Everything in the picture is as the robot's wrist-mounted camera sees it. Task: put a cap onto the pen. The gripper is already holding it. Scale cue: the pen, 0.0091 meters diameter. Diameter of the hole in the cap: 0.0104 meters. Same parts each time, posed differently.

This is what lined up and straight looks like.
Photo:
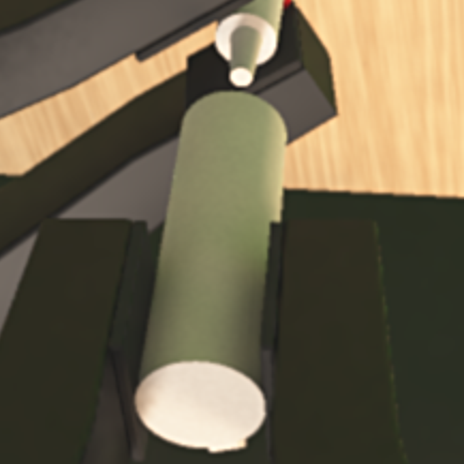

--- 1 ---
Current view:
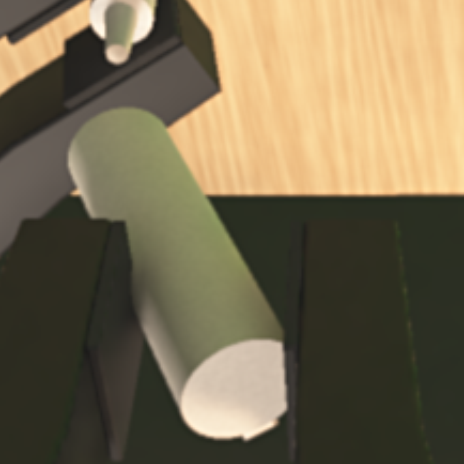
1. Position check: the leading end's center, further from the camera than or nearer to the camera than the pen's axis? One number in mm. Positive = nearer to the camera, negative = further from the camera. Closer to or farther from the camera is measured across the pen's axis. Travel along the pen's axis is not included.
-5.8
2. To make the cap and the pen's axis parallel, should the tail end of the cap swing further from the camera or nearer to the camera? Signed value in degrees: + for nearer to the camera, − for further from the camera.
-6.3
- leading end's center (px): (119, 152)
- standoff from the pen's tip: 12.7 mm
